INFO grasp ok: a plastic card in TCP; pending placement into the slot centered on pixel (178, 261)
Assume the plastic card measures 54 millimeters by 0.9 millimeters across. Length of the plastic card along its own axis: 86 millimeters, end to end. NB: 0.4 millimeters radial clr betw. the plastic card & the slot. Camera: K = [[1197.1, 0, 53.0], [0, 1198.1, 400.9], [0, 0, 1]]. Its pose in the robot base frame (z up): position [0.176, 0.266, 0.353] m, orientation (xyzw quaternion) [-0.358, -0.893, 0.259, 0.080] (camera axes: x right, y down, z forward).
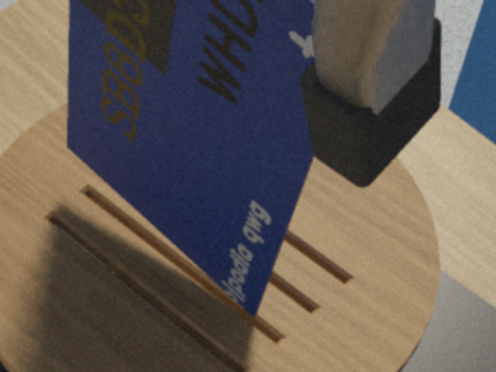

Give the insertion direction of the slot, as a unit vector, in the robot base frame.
[0.00, 0.00, -1.00]
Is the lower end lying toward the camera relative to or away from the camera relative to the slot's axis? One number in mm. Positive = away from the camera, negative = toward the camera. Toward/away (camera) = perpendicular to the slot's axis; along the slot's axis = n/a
4.5
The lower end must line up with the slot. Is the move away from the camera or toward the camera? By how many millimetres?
4.5 mm toward
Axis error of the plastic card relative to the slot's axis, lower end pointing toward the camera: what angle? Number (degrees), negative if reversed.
-10
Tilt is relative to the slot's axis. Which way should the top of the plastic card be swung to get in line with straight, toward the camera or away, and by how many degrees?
Away from the camera, 10°
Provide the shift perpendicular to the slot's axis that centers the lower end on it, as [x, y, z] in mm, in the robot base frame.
[0.6, 6.2, 0.0]
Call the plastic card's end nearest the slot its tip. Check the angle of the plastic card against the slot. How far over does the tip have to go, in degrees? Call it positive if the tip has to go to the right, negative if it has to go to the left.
+3°
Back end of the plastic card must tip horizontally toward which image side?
Left
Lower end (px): (158, 229)
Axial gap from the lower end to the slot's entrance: 4.4 mm
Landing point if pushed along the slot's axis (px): (158, 242)
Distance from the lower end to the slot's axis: 6.2 mm
